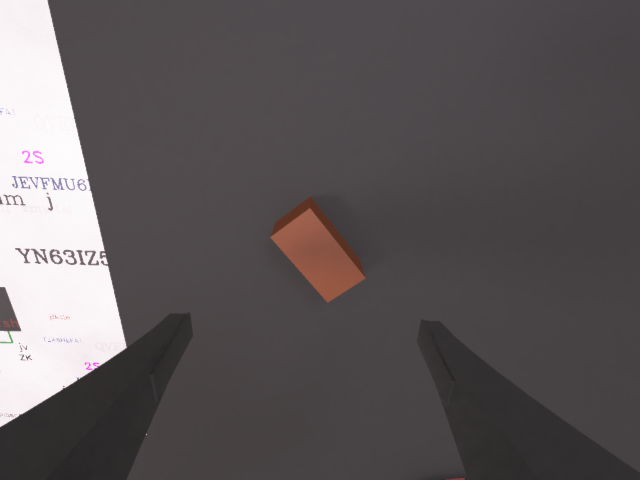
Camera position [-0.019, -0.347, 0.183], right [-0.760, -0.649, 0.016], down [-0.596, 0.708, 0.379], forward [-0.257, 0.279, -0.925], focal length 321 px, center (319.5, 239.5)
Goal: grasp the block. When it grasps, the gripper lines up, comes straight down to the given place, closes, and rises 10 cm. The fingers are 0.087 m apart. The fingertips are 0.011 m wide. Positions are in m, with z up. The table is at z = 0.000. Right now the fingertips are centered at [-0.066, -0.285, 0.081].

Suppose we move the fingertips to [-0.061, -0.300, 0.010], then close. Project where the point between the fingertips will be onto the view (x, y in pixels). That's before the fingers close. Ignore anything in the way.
[317, 227]

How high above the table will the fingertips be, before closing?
0.010 m

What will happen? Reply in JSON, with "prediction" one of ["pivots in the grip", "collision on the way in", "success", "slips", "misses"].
{"prediction": "success"}

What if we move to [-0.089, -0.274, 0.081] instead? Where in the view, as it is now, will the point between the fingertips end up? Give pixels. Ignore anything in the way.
[331, 374]

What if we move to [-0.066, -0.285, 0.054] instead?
[307, 290]

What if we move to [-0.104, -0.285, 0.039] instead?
[362, 314]

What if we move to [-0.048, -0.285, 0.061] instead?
[275, 275]

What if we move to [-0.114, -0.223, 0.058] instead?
[301, 419]

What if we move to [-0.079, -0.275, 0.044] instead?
[314, 307]

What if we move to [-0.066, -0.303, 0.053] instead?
[332, 263]
